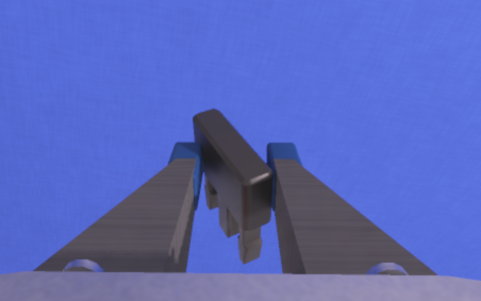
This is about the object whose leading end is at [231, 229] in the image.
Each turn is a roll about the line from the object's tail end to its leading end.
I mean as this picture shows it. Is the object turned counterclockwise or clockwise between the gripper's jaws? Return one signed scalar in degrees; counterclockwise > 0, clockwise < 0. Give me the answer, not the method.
28
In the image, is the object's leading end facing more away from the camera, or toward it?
Away
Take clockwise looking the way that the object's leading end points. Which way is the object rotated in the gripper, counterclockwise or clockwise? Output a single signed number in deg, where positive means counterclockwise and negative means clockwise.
28
